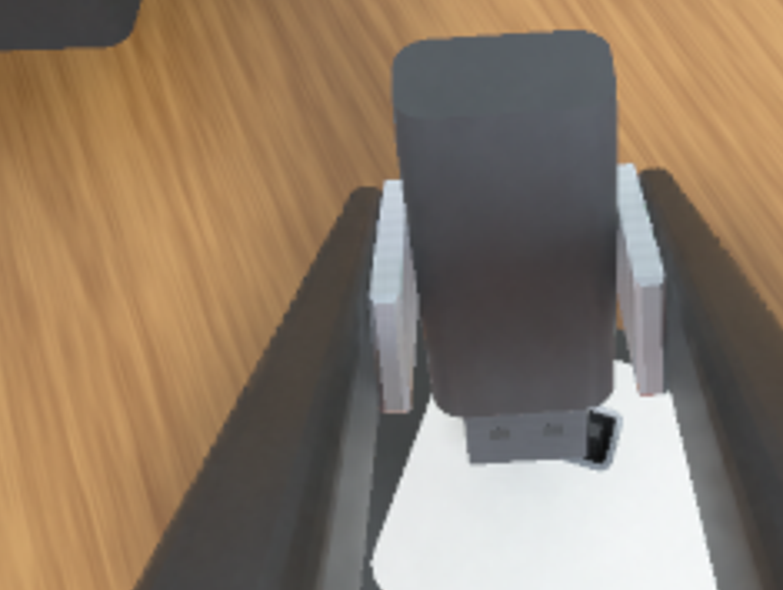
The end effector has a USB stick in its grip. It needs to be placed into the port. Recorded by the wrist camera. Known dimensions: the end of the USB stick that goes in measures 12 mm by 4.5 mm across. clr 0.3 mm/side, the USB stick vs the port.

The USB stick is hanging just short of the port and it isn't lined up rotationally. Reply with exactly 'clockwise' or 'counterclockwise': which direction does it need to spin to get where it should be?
clockwise

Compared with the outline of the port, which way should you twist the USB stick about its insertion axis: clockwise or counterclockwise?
Twist it clockwise.

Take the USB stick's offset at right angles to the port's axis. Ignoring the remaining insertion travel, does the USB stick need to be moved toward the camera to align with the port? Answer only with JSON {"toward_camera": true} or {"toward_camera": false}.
{"toward_camera": false}

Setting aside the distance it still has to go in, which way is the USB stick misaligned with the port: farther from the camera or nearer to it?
Nearer

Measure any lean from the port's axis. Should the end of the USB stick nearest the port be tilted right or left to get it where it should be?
right

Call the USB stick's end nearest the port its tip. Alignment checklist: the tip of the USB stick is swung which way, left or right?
left

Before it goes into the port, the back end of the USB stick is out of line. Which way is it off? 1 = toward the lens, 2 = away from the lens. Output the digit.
2

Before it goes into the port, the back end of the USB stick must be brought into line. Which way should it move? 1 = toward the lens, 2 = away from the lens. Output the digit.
1

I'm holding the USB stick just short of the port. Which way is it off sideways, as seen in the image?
Left.

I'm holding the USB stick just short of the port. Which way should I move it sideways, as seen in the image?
Right.
